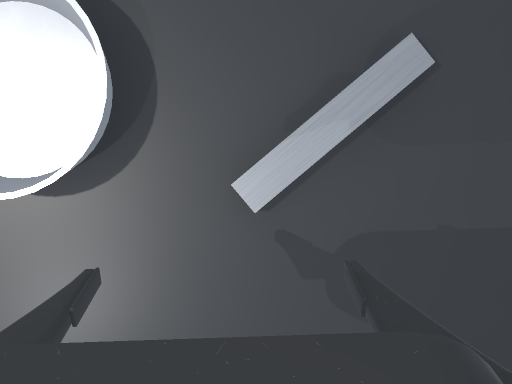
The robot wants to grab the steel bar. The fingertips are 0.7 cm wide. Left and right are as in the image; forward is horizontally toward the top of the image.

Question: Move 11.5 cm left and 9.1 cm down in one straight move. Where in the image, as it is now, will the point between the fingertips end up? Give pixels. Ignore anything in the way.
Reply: (24, 234)

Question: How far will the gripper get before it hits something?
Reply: All the way
